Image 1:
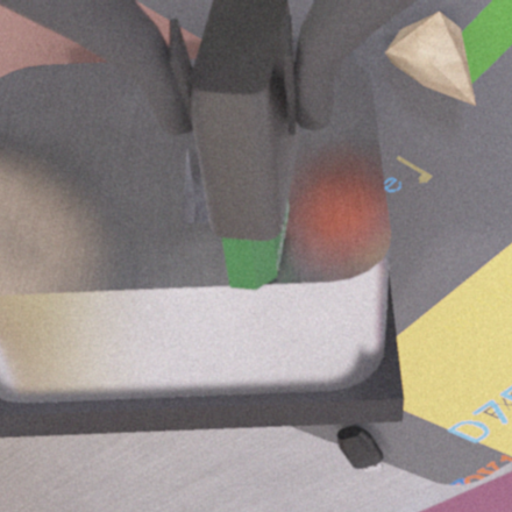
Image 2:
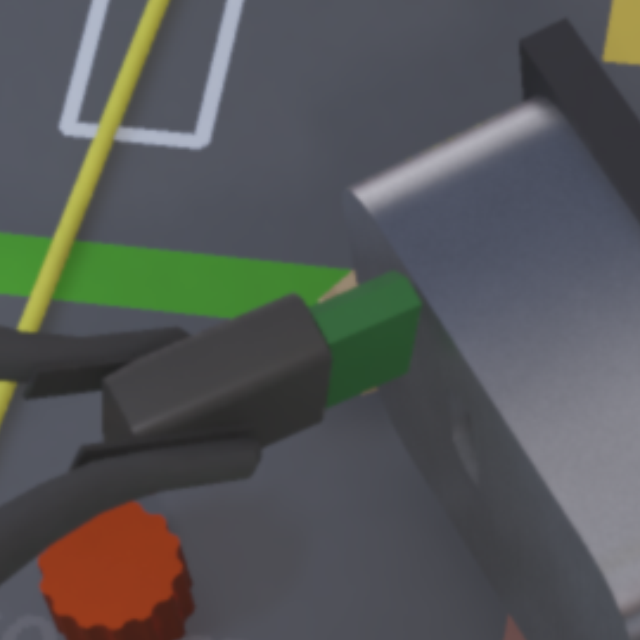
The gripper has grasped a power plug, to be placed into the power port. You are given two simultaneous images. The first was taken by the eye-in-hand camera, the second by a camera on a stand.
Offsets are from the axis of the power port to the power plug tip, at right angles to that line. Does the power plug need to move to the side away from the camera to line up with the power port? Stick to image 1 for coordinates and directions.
Yes
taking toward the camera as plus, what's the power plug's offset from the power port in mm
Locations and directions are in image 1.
+21 mm
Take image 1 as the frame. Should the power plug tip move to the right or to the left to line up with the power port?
Left
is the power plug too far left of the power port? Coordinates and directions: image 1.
no
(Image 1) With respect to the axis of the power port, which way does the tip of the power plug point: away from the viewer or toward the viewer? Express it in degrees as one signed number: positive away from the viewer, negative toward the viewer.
6
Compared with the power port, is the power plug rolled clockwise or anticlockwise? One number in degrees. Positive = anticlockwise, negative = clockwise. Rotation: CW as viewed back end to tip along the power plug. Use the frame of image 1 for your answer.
-9
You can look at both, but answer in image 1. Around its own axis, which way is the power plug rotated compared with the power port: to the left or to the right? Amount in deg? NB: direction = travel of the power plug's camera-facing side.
Left, 9°
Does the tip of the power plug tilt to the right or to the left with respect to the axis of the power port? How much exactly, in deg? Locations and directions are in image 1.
Right, 1°
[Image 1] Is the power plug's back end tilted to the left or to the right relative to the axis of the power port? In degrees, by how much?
Left, 1°
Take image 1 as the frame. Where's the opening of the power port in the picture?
(204,182)
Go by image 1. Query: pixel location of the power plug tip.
(262,241)
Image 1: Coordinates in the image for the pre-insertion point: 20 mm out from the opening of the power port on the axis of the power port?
(192,100)
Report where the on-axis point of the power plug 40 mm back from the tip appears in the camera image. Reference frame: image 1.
(244,70)
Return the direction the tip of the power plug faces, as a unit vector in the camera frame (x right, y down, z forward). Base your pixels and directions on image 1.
[0.02, 0.59, 0.81]
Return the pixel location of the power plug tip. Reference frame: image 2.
(403,316)
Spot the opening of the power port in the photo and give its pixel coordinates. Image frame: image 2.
(463,435)
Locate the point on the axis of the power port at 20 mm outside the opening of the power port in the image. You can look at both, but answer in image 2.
(346,494)
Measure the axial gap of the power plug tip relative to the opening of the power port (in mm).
2 mm
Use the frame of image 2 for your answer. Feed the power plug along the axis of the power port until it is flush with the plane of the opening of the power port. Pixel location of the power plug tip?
(416,309)
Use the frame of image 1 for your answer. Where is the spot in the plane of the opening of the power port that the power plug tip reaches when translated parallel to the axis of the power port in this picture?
(262,250)
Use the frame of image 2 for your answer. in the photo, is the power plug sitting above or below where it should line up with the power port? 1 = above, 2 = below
1
